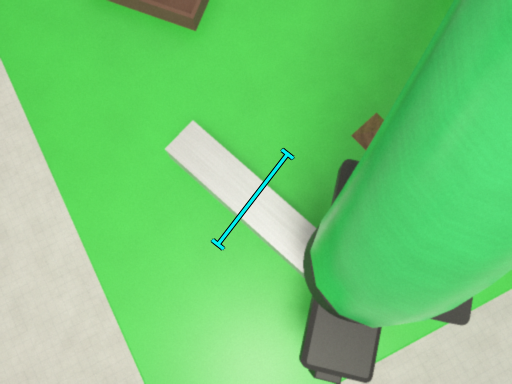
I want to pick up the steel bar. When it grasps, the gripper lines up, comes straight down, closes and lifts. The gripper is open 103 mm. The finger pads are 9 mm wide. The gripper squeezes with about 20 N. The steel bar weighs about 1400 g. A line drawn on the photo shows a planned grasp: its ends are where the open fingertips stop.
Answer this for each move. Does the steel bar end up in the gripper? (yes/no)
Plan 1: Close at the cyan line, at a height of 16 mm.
yes
